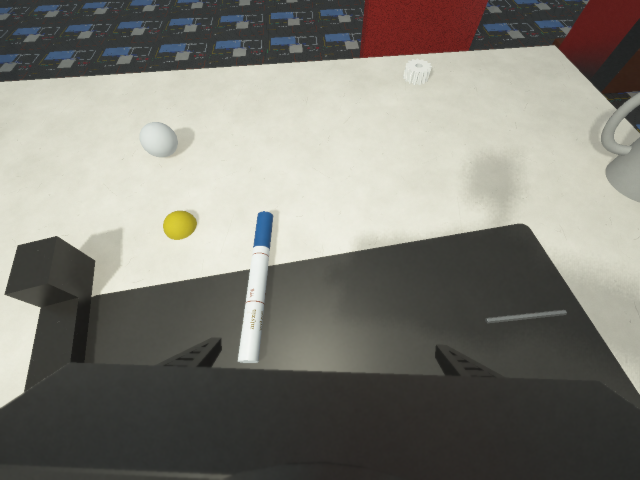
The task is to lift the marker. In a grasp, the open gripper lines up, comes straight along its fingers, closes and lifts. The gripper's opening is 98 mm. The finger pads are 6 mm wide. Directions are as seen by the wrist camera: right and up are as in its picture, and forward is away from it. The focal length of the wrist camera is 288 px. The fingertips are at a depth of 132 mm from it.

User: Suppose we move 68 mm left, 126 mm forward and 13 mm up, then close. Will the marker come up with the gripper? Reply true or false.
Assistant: true

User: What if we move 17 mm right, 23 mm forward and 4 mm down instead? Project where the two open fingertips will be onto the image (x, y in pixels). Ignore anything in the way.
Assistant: [267, 335] and [449, 341]

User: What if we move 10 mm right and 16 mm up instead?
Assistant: [243, 309] and [458, 315]
